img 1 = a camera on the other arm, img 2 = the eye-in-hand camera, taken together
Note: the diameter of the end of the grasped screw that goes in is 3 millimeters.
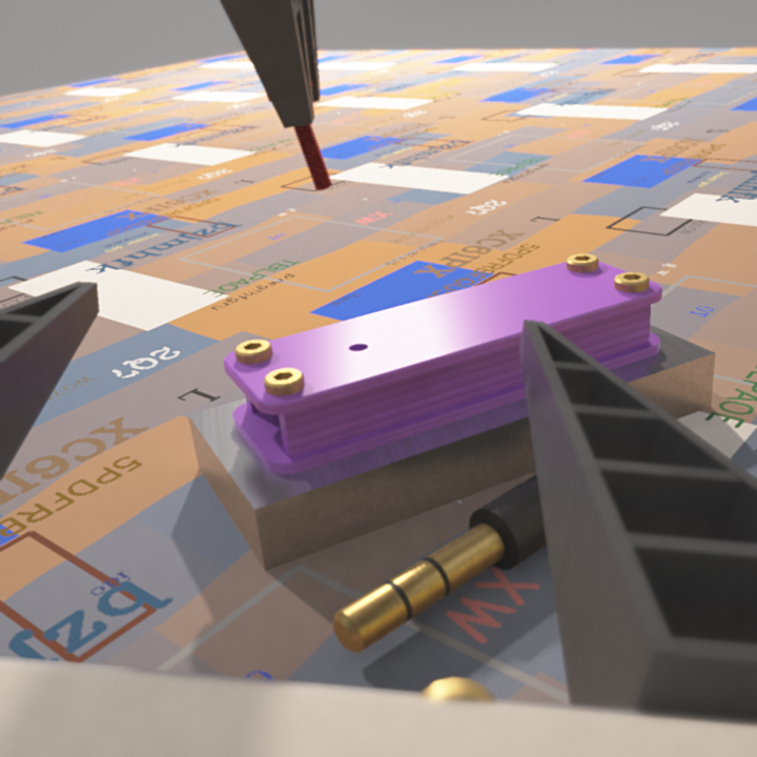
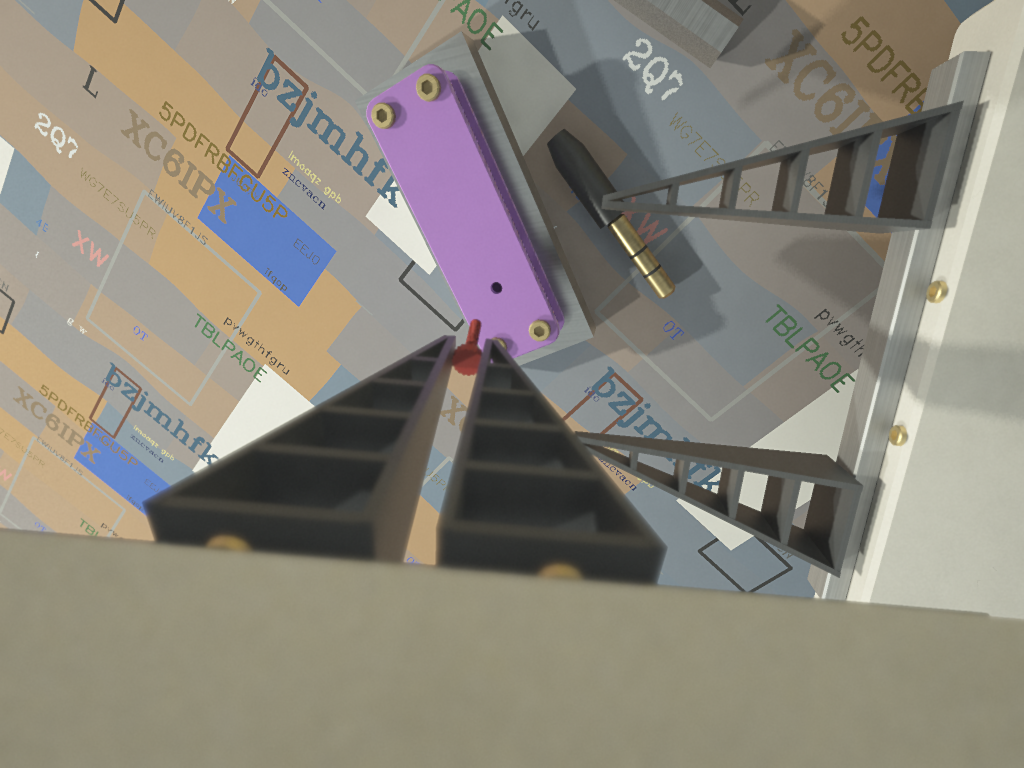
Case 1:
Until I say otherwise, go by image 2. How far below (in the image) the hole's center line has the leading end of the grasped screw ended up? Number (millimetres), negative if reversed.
3
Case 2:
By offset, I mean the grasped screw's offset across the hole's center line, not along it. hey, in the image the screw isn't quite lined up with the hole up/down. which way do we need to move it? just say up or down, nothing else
up
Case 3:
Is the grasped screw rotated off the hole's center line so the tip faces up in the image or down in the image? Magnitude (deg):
12° up
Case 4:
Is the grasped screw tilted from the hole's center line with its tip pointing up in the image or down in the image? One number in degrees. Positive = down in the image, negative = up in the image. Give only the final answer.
-12
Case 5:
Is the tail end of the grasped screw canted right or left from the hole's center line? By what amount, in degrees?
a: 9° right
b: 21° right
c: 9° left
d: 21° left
a
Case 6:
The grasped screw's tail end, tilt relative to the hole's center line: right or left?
right
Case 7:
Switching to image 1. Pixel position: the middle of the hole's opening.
(358, 347)
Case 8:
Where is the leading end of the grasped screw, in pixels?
(323, 186)
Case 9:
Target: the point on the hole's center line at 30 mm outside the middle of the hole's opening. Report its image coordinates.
(340, 182)
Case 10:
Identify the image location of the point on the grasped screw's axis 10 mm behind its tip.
(303, 129)
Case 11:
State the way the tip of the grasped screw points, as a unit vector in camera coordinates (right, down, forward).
[0.29, 0.78, 0.56]
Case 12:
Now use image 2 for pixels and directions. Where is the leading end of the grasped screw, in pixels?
(476, 323)
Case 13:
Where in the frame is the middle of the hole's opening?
(496, 288)
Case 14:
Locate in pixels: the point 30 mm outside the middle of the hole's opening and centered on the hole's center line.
(468, 312)
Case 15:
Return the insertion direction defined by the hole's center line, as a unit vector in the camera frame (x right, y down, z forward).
[0.21, -0.37, 0.90]
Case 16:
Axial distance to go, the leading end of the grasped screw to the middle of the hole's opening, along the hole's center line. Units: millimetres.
30 mm
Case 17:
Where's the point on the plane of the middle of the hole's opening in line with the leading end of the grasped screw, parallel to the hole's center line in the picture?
(502, 297)
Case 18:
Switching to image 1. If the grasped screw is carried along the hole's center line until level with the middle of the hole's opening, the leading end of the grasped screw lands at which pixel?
(343, 353)
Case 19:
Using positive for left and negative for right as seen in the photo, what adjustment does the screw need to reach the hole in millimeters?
-3 mm
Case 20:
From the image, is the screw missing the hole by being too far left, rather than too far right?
Yes
